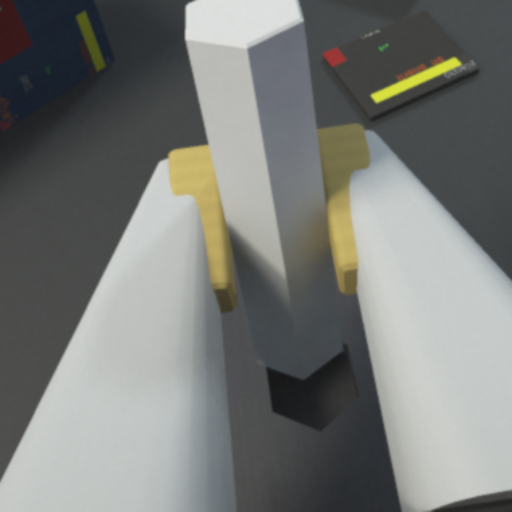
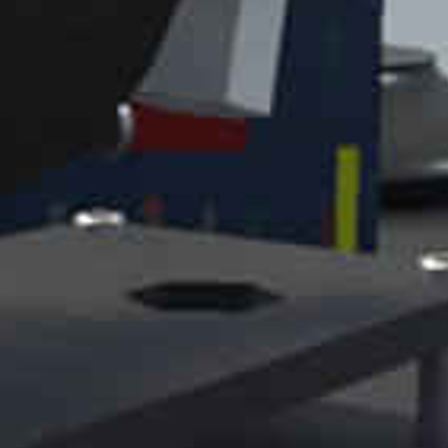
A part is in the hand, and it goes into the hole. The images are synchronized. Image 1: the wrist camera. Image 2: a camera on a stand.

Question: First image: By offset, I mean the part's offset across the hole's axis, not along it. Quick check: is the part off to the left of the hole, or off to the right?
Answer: It's off to the left.
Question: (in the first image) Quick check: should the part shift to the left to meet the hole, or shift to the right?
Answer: It should shift to the right.
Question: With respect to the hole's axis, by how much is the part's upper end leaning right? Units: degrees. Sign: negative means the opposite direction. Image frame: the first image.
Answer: -1.5
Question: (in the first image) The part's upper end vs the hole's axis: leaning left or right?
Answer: left
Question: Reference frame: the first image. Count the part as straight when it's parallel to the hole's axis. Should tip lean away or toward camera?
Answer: away
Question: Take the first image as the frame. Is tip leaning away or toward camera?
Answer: toward
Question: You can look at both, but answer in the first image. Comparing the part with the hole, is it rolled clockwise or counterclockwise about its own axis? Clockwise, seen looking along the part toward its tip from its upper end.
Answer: clockwise
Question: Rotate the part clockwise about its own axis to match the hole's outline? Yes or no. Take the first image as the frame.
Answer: no
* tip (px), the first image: [297, 336]
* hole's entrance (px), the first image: [310, 377]
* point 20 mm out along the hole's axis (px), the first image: [305, 327]
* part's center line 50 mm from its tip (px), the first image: [248, 46]
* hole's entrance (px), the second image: [204, 296]
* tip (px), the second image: [193, 107]
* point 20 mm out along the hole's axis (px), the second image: [205, 82]
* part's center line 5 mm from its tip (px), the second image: [201, 53]
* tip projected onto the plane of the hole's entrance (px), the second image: [192, 294]
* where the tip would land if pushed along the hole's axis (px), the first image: [303, 379]
